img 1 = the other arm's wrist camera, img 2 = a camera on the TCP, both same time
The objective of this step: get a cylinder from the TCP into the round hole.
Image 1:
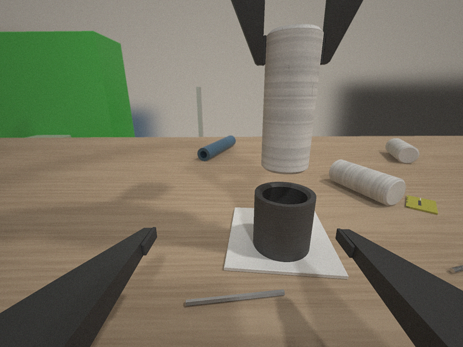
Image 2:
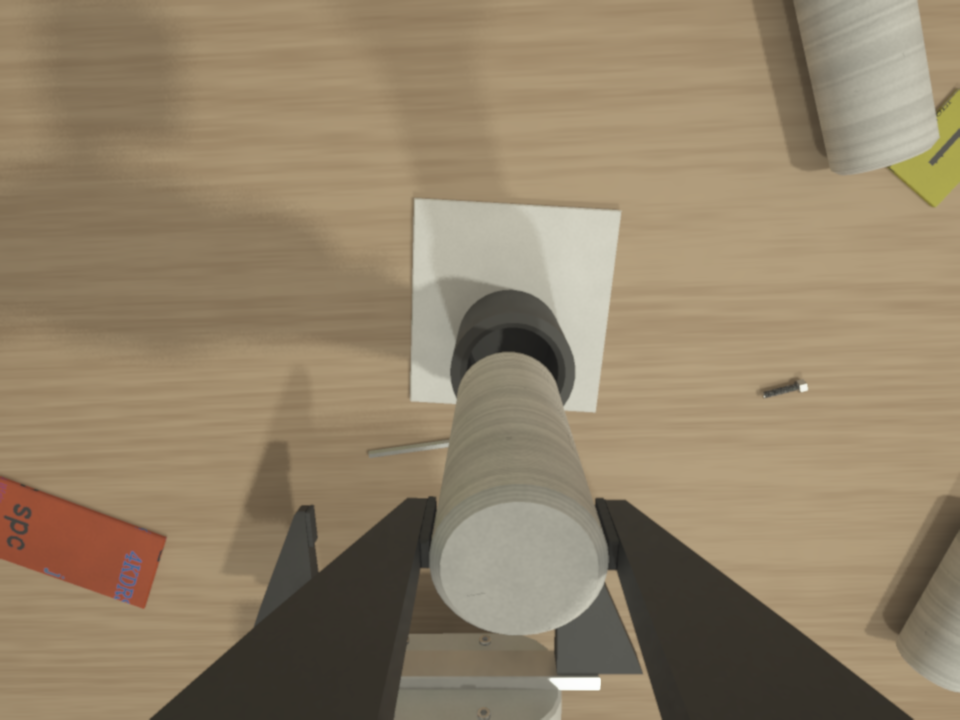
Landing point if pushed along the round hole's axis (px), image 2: (506, 378)
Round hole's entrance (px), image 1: (284, 192)
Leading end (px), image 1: (284, 167)
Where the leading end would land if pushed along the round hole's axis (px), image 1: (281, 193)
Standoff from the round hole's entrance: 18 mm
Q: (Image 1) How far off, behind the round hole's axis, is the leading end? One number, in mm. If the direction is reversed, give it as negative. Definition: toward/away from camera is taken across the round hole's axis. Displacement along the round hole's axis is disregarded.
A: -2
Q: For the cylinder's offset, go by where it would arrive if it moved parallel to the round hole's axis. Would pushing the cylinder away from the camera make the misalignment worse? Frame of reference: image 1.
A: No
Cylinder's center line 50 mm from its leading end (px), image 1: (290, 85)
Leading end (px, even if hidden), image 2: (507, 398)
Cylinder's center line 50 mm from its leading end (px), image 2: (513, 486)
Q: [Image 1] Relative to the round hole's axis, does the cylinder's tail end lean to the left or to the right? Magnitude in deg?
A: 0 degrees
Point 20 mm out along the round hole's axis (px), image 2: (515, 396)
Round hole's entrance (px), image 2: (512, 374)
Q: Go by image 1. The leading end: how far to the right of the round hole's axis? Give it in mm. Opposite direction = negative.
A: -2
